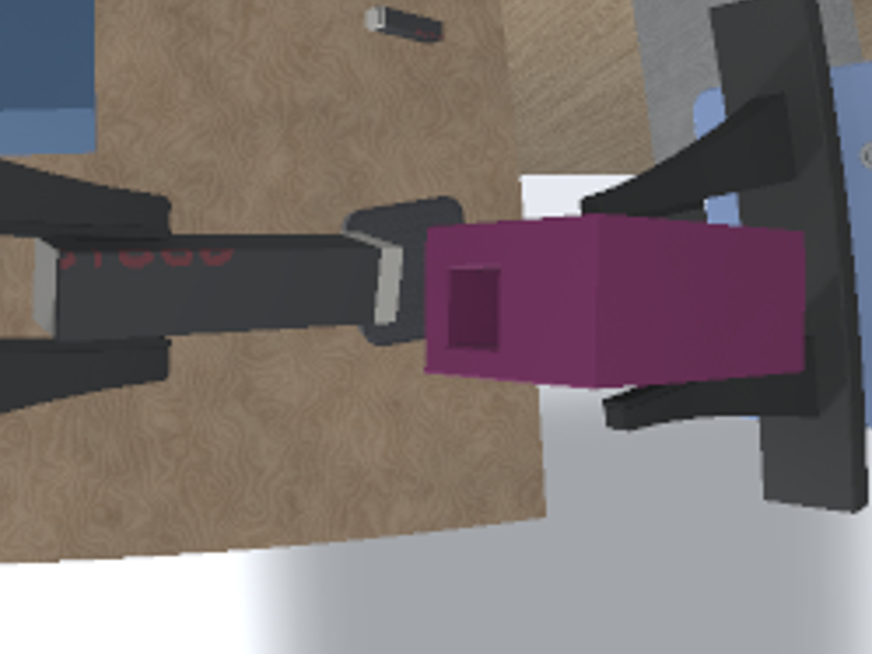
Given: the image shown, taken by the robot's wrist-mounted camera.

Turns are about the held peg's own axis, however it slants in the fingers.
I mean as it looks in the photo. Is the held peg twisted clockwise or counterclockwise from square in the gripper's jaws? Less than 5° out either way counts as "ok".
Clockwise

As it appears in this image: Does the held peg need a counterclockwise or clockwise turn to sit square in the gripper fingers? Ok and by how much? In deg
Counterclockwise, 13°

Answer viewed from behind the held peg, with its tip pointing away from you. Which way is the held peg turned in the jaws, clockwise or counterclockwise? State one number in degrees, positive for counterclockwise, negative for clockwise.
-13
